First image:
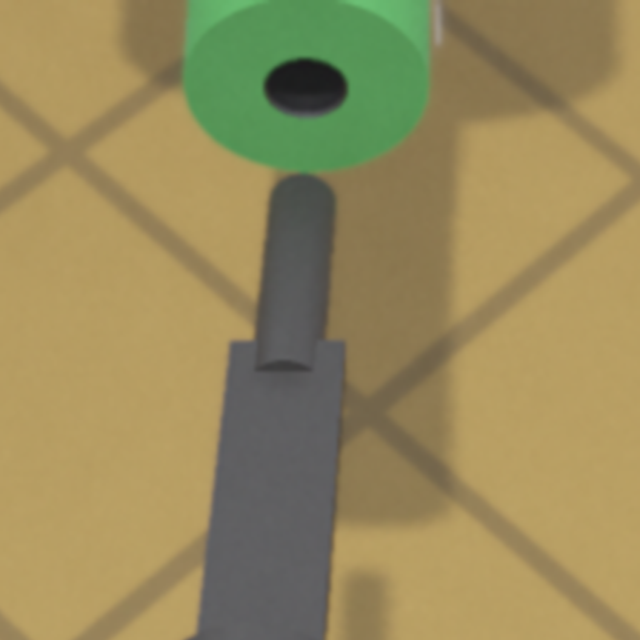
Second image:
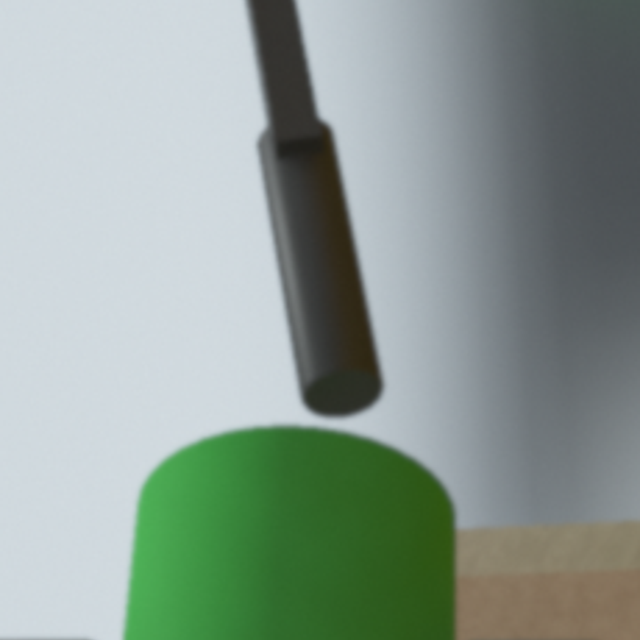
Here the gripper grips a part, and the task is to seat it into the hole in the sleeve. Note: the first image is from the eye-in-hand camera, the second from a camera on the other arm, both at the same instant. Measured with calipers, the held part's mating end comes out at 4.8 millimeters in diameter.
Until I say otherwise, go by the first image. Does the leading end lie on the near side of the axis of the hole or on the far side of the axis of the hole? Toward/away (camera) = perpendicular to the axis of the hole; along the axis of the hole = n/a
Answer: far side

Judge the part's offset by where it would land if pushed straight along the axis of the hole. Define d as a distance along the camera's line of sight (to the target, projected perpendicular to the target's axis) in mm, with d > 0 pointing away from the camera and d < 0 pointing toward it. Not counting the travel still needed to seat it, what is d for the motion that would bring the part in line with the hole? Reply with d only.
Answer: -2.2

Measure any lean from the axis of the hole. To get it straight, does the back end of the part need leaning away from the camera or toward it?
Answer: Away from the camera

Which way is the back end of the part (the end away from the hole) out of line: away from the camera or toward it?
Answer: Toward it

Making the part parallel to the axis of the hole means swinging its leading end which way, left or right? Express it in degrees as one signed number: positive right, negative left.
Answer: -2

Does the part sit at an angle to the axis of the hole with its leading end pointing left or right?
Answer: right
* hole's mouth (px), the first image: (305, 88)
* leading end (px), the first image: (302, 199)
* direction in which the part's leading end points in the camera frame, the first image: [0.07, -0.78, 0.63]
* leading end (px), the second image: (342, 394)
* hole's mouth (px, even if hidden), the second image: (296, 518)
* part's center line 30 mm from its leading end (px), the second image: (271, 8)
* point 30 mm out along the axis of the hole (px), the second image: (320, 104)
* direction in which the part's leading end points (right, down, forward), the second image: [0.15, 0.76, -0.63]
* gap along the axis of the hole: 8.0 mm
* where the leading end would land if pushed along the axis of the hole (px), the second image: (337, 517)
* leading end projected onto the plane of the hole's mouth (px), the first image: (306, 110)
